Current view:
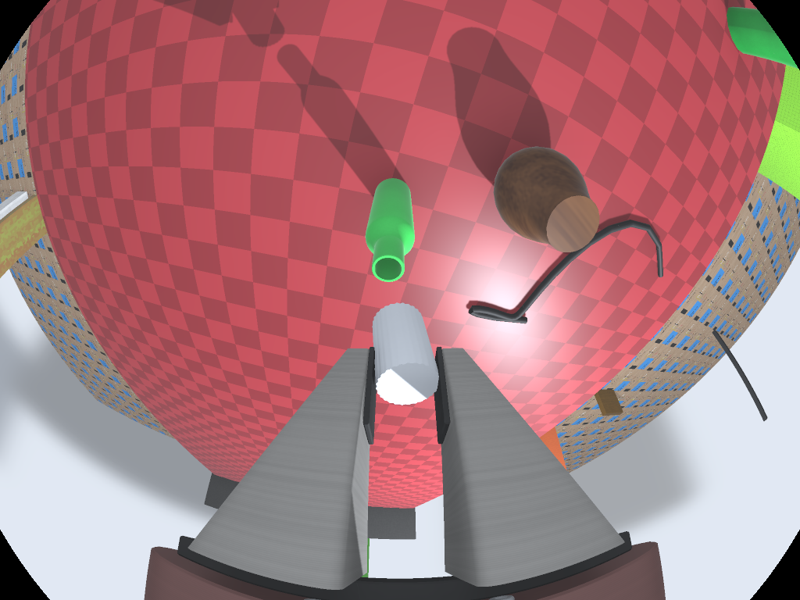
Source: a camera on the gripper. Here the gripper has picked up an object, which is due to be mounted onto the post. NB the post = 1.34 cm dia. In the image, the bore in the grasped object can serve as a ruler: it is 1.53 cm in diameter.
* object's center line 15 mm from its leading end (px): (402, 351)

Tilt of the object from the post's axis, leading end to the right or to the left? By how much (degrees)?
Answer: 6° left

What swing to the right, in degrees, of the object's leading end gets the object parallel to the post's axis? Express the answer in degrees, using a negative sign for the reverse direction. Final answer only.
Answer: 6
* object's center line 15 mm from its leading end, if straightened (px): (397, 356)
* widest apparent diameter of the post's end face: 33 px
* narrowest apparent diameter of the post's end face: 27 px

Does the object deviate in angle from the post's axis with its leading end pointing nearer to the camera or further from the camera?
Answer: further
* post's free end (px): (388, 269)
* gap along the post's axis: 22.0 mm
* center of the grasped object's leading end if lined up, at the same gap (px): (386, 305)

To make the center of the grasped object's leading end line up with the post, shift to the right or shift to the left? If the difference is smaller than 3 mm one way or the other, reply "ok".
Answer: left

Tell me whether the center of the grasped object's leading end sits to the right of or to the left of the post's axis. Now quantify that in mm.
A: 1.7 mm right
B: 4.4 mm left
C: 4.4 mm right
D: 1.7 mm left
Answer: C
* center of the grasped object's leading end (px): (397, 324)
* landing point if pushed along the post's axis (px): (398, 287)
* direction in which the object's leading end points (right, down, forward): [-0.11, -0.53, 0.84]

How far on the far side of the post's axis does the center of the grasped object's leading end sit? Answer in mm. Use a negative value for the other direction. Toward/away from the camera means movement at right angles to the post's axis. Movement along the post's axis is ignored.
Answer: 9.2
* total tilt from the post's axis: 10°
